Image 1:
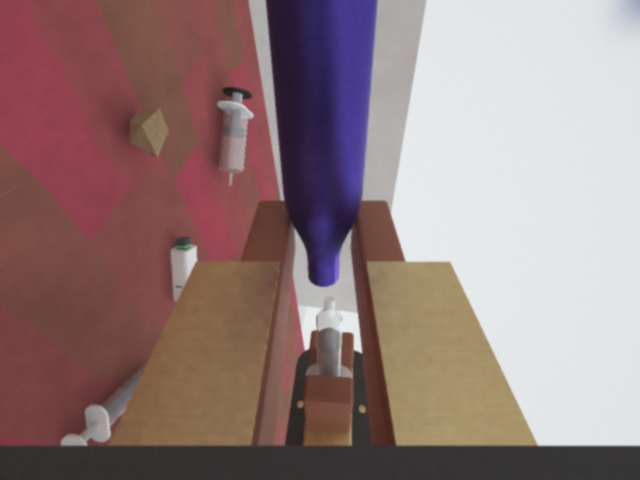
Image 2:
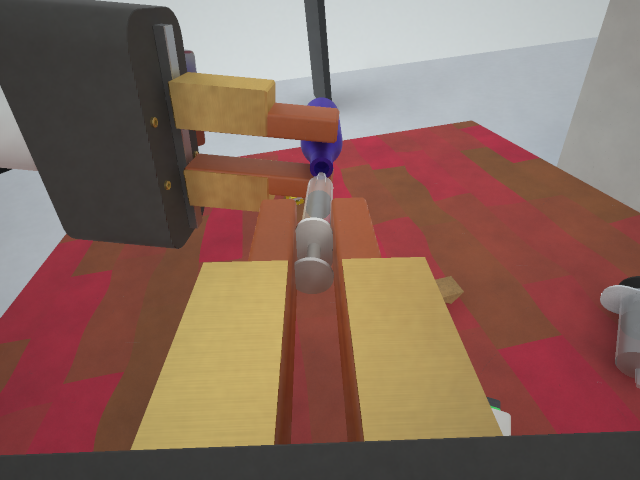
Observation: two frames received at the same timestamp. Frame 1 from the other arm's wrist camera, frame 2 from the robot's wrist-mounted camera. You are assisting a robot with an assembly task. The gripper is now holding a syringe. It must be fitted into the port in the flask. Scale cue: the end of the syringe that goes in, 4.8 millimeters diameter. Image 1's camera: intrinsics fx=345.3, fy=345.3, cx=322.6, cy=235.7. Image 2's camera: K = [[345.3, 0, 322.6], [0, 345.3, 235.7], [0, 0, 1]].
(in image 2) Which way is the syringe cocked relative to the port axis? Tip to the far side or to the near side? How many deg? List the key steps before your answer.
Tip at (321, 175)
50 mm back along its center line: (315, 235)
If it were straight, that would be at (321, 236)
The difference has a component of 0.1 px to the near side
At about 2.26 px/mm, that's 0.1 / 2.26 = 0.0 mm
Its rear end leans asin(0.0 / 50) = 0° that way
Final answer: 0°

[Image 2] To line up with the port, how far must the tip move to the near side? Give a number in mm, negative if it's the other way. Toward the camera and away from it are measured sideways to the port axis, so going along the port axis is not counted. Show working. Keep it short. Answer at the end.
Image 2: tip at (321, 175), port at (321, 168)
Image 1: tip at (329, 299), port at (323, 275)
Let g be the gap along the axis, d the offset away from image 2's camera, and s the offset to the right in image 2
s ≈ 0.1 mm
In image 2 it looks 3.4 mm out along the axis: 0.41 g + 0.91 d = 3.4
In image 1 it looks 9.8 mm out along the axis: 0.7 g - 0.05 d - 0.71 s = 9.8
Solving: g = 13.9 mm, d = -2.5 mm
Final answer: -2.5

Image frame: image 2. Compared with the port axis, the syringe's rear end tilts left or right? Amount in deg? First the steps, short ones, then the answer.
Tip at (321, 175)
50 mm back along its center line: (315, 235)
If it were straight, that would be at (321, 236)
The difference has a component of 6.2 px left
At about 2.77 px/mm, that's 6.2 / 2.77 = 2.2 mm
Its rear end leans asin(2.2 / 50) = 3° that way, so its tip points right
Final answer: left, 3°
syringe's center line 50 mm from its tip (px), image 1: (328, 368)
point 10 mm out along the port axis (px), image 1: (323, 292)
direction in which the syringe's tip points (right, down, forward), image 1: [0.00, -0.81, -0.59]
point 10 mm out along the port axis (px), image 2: (321, 177)
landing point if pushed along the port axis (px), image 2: (321, 164)
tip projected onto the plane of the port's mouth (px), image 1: (329, 275)
